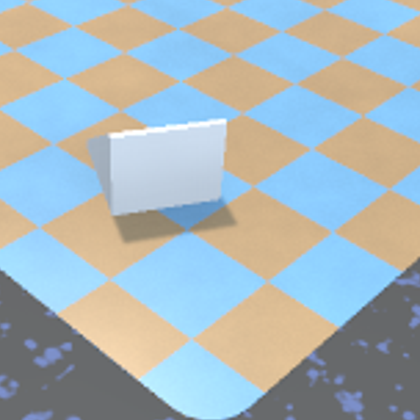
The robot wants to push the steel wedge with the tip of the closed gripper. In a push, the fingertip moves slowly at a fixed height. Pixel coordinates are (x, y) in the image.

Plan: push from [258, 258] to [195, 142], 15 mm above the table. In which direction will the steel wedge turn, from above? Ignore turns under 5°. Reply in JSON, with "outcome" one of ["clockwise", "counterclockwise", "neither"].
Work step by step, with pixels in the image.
In the image, it goes mostly up.
The center of mass is at [155, 155]. Projected to the push's height, it's at [156, 138].
The push's line passes right of the center of mass.
Pushing up, right of the center of mass, turns it counterclockwise.
Answer: {"outcome": "counterclockwise"}
